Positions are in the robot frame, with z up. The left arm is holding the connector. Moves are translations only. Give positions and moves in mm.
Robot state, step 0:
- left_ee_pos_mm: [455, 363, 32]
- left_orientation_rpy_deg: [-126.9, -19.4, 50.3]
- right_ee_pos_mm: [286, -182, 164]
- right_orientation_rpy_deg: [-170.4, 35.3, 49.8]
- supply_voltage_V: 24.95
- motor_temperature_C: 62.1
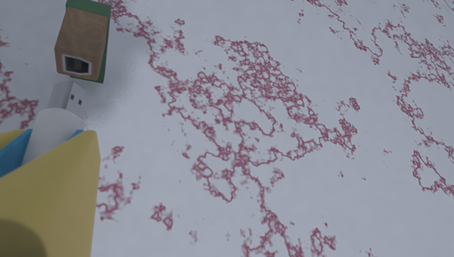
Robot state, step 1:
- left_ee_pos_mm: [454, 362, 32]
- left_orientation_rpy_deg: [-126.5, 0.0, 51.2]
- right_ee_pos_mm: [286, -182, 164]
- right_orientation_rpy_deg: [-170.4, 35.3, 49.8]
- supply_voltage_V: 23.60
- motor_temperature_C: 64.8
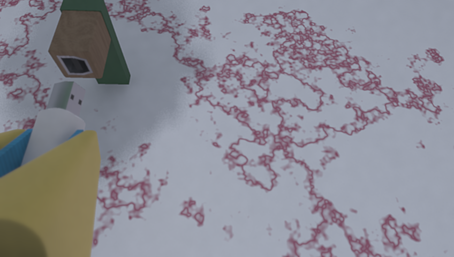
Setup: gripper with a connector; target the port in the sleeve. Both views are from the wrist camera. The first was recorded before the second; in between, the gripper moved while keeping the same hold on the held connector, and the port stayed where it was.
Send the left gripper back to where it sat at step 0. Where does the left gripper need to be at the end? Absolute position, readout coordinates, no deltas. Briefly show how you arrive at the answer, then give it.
Now at [454, 362, 32]
Move by [1, 1, 0]
x: 454 + 1 = 455
y: 362 + 1 = 363
z: 32 + 0 = 32
=> [455, 363, 32]
